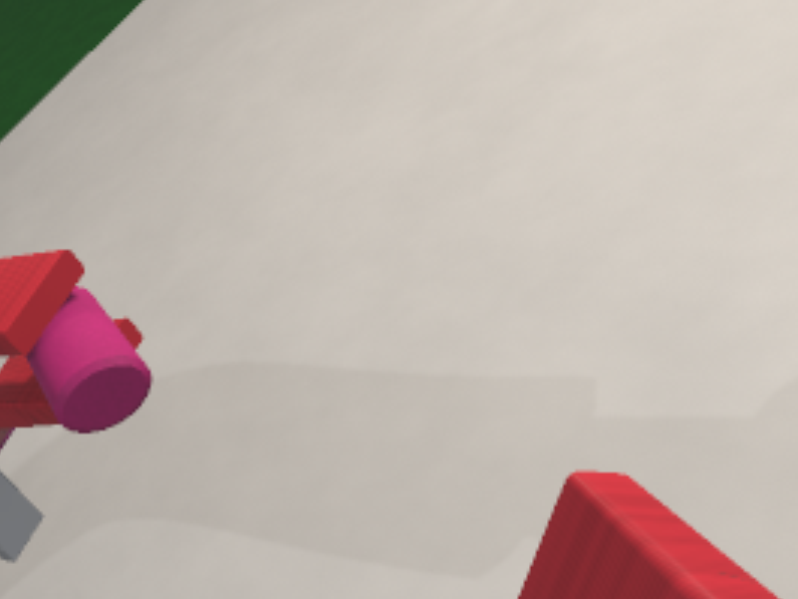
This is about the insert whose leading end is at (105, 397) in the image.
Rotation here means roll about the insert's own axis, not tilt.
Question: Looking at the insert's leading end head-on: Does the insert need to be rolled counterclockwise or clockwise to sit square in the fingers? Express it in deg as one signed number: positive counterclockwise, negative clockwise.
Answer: 10.6
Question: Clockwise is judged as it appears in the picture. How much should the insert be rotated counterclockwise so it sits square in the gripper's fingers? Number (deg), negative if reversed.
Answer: 10.6
